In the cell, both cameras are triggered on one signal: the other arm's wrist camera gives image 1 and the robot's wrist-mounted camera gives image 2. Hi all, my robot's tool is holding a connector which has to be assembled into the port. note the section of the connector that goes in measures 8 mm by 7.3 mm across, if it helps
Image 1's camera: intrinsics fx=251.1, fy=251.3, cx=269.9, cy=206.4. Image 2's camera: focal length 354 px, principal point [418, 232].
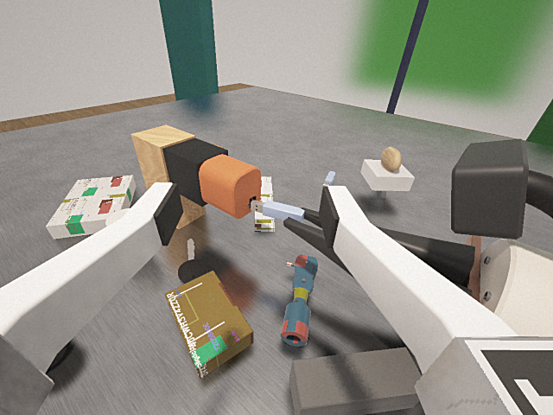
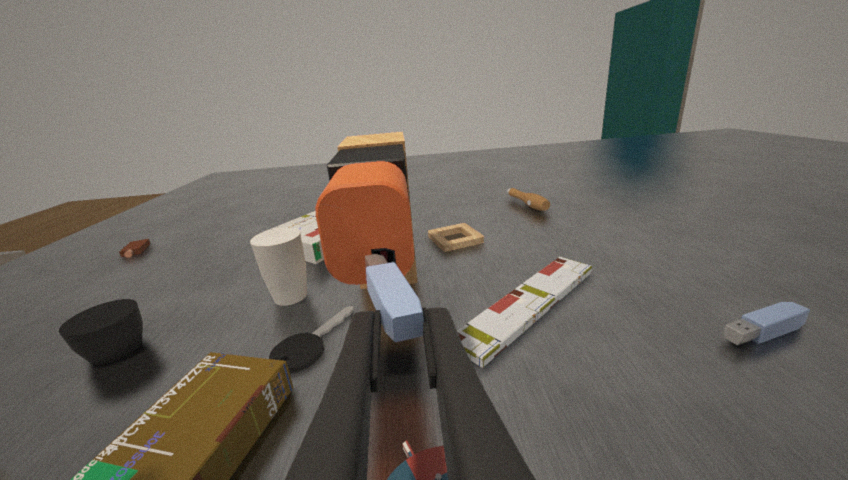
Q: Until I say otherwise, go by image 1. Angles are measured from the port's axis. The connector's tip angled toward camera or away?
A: toward
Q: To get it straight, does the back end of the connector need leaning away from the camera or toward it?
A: Toward the camera
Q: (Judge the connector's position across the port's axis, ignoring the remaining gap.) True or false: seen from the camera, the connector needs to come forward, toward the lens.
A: False
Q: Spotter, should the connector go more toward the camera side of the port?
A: No
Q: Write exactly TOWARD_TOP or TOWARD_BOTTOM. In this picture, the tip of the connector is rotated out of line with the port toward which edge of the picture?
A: TOWARD_BOTTOM
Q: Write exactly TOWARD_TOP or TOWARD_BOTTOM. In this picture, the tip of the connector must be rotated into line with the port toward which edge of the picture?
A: TOWARD_TOP
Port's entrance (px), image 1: [252, 201]
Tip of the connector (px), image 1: [252, 204]
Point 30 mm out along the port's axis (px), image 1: [280, 214]
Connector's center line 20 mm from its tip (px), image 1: [273, 209]
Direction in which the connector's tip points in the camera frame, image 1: [-0.93, -0.23, 0.30]
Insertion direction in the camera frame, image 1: [-0.80, -0.37, 0.48]
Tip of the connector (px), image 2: [374, 263]
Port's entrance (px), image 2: [384, 259]
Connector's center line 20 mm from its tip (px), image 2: [386, 285]
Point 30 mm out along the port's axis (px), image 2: [382, 299]
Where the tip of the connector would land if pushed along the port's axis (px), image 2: [374, 260]
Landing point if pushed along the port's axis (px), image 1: [250, 203]
